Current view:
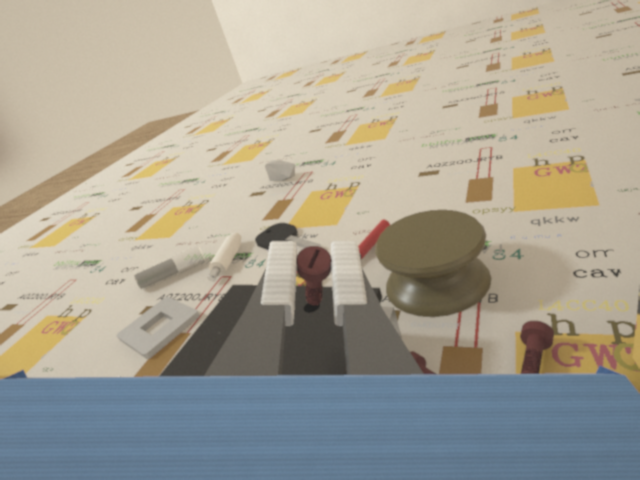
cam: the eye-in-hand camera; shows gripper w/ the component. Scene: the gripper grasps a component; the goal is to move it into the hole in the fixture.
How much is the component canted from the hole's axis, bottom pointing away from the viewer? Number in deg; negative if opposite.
24
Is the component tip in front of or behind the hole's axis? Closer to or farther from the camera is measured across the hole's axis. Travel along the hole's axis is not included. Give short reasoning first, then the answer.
Bottom at (314, 298), hole at (311, 306)
Gap along the axis ≈ 16.6 mm
Pushed straight in, it lands at (326, 331)
Its miss has a component of 28.5 px toward the viewer
Scale that way ≈ 1.61 px/mm
Offset = 28.5 / 1.61 = 17.7 mm
Answer: In front
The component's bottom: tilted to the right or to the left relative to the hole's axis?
Left
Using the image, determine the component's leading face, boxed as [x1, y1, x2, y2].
[305, 291, 322, 305]
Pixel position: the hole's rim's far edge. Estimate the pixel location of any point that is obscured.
(310, 301)
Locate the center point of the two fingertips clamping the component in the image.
(313, 251)
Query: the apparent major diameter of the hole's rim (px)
17
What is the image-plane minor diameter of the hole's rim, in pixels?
11
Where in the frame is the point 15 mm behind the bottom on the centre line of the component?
(313, 274)
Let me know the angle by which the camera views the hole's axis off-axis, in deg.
53
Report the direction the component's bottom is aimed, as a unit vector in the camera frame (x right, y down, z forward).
[-0.01, 0.63, 0.78]
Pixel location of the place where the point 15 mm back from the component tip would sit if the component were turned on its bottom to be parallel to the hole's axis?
(301, 264)
